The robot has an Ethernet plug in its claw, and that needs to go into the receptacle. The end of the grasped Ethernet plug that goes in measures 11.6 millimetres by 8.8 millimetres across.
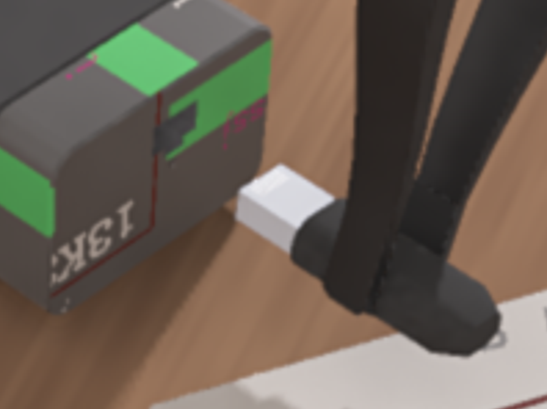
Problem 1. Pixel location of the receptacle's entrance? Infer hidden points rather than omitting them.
(175, 128)
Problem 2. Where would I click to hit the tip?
(257, 190)
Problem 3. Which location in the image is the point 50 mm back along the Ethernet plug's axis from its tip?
(465, 324)
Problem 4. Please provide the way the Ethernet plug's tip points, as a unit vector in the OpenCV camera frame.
[-0.68, -0.52, 0.51]
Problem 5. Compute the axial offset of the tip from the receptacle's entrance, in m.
0.0213 m
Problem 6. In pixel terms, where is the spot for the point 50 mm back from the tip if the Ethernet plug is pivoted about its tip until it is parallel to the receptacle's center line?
(465, 324)
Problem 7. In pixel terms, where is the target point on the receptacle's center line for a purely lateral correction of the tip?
(258, 181)
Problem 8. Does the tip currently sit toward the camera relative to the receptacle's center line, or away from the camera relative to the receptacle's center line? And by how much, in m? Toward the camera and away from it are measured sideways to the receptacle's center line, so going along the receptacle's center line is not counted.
Away, 0.0018 m
